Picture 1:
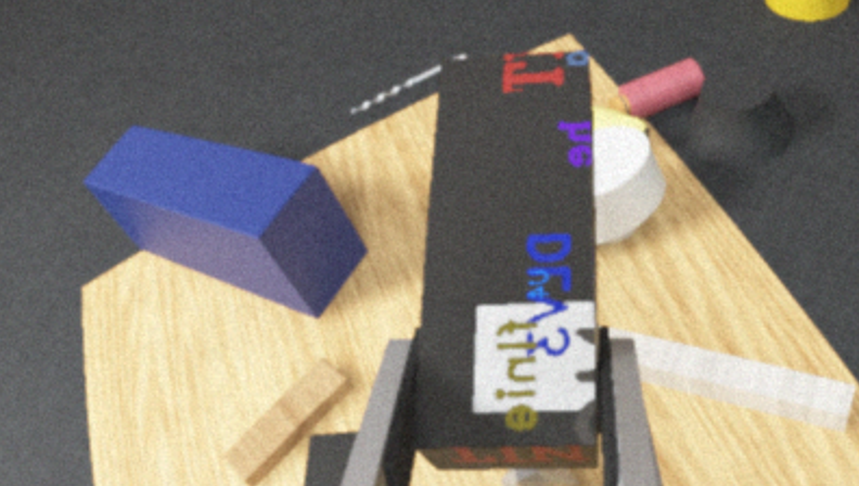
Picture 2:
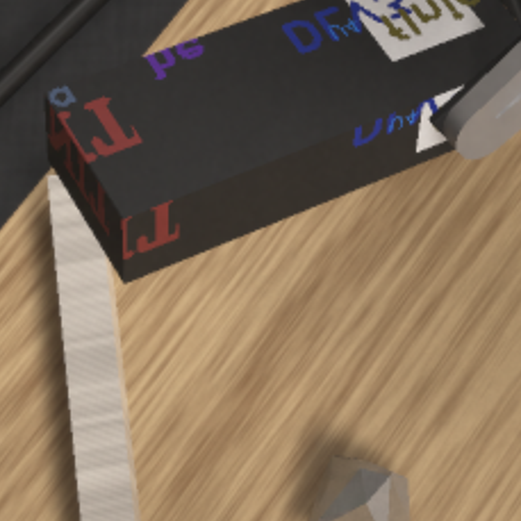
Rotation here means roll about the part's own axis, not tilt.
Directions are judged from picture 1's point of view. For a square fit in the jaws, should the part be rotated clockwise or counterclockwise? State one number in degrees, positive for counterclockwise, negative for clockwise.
-5
